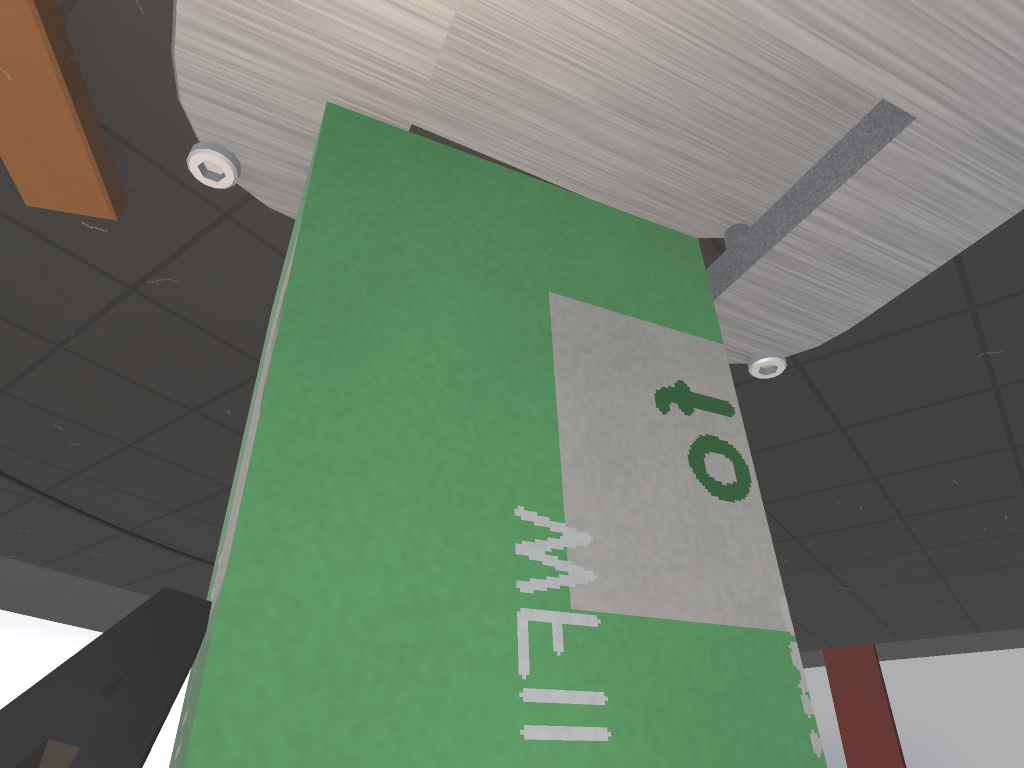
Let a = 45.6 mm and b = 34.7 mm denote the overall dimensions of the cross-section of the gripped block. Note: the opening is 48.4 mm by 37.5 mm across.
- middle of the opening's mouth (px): [627, 163]
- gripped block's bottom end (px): [473, 274]
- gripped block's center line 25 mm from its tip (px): [471, 444]
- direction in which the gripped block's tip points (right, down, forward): [-0.02, -0.84, 0.55]
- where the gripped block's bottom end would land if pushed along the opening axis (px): [476, 249]
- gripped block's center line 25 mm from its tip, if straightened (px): [457, 442]

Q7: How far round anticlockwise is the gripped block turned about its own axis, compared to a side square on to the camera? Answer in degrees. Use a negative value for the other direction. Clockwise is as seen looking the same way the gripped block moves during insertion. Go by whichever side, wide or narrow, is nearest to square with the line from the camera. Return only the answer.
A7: -22

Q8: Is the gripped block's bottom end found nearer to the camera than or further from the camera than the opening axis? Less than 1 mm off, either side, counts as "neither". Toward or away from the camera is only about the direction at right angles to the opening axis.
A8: further

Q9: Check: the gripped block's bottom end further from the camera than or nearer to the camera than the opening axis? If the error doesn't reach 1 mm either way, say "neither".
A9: further

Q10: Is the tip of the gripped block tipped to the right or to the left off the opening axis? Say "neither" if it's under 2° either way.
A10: left

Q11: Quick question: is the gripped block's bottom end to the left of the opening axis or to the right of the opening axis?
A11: left

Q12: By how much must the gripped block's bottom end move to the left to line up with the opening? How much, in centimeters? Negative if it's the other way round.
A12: -1.87

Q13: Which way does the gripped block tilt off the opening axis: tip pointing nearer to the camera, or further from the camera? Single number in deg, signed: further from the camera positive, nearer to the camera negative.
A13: -1
